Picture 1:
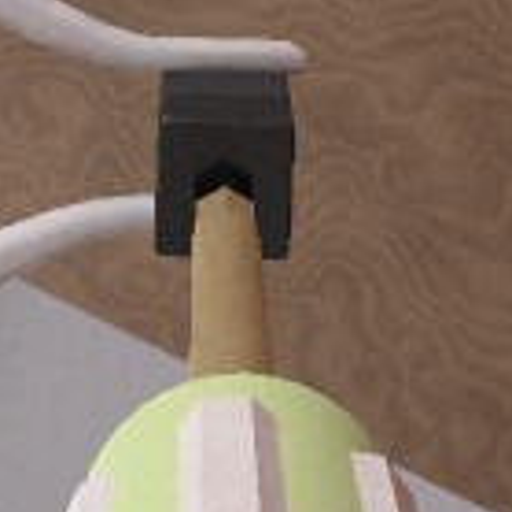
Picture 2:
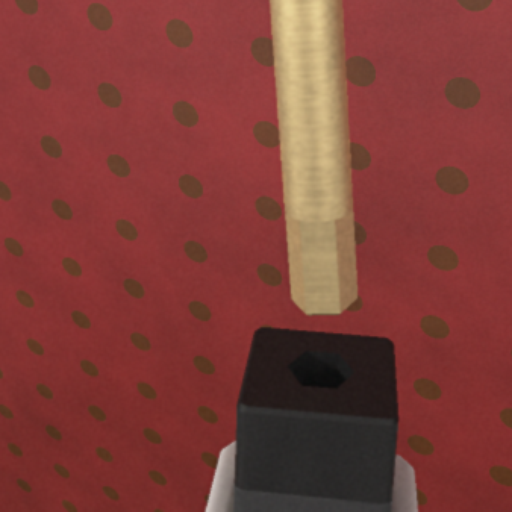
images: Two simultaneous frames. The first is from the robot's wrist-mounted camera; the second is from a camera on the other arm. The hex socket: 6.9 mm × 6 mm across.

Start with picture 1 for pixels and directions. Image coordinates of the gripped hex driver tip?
(224, 217)
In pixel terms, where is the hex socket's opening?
(224, 190)
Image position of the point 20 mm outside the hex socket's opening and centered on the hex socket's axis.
(226, 266)
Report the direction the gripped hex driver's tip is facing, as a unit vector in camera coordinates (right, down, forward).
[0.00, -0.07, 1.00]
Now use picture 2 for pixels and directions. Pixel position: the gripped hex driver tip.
(324, 302)
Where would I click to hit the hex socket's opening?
(320, 369)
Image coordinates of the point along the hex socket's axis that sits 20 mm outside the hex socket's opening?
(331, 183)
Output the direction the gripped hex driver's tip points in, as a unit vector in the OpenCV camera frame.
[0.06, 0.97, 0.22]
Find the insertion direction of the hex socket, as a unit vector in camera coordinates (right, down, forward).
[-0.04, 0.97, 0.23]
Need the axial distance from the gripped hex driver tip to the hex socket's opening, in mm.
7.5 mm
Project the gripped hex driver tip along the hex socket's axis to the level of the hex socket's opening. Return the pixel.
(320, 369)
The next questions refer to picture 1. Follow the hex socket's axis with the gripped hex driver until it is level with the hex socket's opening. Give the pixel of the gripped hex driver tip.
(223, 190)
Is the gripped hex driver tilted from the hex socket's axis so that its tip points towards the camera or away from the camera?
away
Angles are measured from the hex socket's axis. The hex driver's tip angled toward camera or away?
away
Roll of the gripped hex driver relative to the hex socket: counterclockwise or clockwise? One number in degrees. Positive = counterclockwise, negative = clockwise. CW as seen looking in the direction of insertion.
0.0
